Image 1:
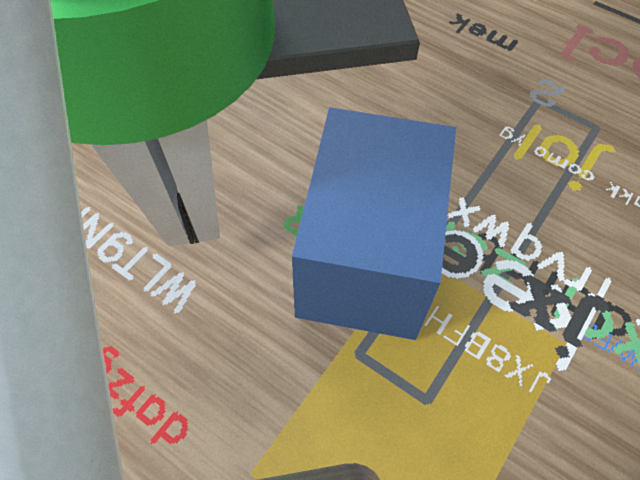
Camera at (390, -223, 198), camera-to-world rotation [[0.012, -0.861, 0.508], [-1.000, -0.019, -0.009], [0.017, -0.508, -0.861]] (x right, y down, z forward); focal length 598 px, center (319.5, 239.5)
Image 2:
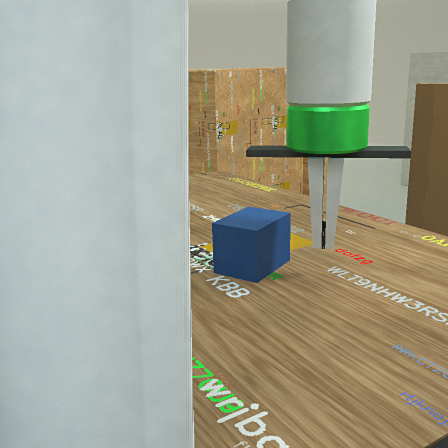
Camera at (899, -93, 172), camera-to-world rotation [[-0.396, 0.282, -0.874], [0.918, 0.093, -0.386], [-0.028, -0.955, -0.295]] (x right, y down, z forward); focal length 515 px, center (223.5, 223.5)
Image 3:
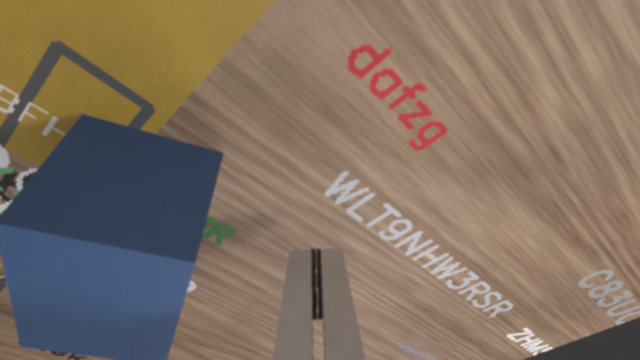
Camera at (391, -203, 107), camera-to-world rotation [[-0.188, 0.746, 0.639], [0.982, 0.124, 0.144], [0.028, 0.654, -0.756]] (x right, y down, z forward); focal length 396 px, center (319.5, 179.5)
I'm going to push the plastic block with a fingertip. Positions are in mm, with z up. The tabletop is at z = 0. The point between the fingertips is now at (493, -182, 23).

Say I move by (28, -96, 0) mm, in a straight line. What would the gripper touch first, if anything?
The plastic block

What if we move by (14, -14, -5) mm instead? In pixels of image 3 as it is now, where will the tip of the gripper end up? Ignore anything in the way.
(269, 262)

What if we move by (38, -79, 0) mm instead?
(85, 298)
